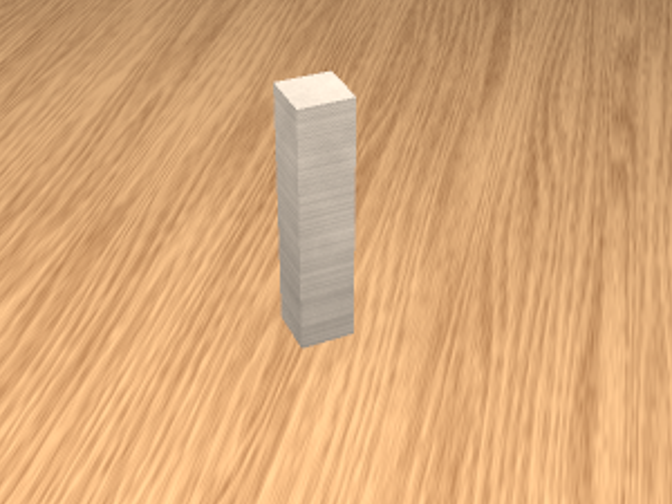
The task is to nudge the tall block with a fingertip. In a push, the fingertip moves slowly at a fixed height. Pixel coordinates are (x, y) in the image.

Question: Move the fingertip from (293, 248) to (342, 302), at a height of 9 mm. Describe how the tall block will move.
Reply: It slides, and turns clockwise by about 30° (seen from above).
